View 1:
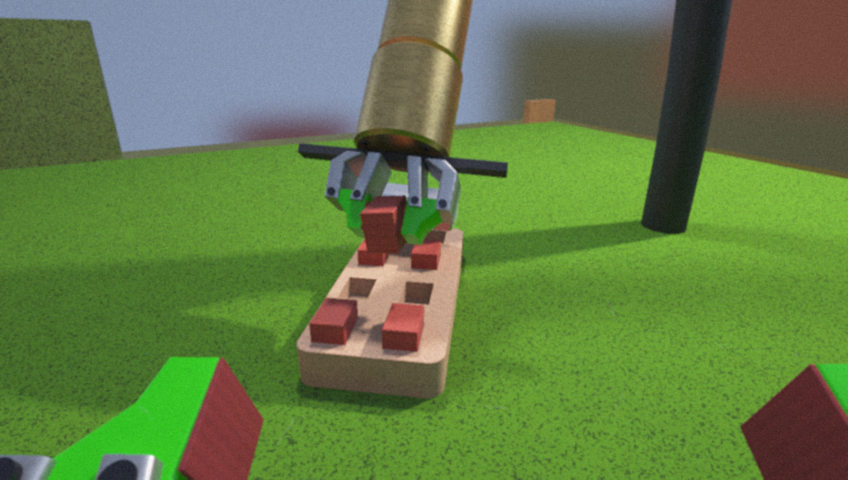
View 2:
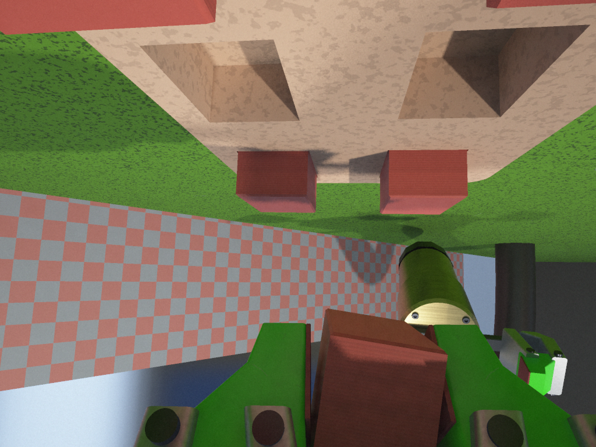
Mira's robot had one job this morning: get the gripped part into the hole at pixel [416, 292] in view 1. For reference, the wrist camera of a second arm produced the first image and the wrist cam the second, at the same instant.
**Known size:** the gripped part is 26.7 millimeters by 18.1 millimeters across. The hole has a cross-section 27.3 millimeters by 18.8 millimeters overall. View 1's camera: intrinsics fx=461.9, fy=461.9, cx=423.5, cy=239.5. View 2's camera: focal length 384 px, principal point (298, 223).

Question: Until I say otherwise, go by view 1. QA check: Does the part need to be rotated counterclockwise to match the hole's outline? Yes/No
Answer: Yes
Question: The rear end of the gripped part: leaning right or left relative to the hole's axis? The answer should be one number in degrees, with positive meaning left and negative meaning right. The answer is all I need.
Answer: 8
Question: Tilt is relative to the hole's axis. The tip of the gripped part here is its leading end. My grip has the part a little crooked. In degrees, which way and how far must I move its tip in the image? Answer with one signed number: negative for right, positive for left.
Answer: 8°
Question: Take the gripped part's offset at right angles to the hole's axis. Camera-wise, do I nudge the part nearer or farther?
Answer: farther
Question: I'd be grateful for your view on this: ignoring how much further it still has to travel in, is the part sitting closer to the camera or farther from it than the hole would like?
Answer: closer
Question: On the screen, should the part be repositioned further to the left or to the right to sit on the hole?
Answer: It should be repositioned further to the right.
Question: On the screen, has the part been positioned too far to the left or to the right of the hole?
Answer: It has been positioned too far to the left.
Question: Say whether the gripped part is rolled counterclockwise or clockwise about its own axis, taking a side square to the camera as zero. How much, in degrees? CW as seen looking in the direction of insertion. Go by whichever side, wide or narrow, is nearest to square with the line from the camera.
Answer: clockwise, 20°
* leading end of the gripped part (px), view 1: (390, 243)
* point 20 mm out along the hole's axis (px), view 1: (417, 263)
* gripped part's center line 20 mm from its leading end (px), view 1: (384, 210)
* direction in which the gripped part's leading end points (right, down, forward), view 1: [0.12, 0.91, 0.40]
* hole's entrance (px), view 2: (470, 83)
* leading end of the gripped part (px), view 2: (375, 325)
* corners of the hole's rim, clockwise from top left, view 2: (425, 32), (590, 24), (500, 117), (397, 119)
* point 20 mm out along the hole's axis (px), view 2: (473, 210)
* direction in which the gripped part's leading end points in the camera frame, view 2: [0.16, -0.99, 0.07]
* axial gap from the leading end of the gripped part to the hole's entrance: 39.6 mm
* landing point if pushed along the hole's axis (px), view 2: (377, 124)
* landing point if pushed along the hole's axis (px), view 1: (391, 303)
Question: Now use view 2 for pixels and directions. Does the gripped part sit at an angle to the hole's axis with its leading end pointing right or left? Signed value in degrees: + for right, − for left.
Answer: 8
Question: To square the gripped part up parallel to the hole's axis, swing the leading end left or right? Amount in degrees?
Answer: left, 8°
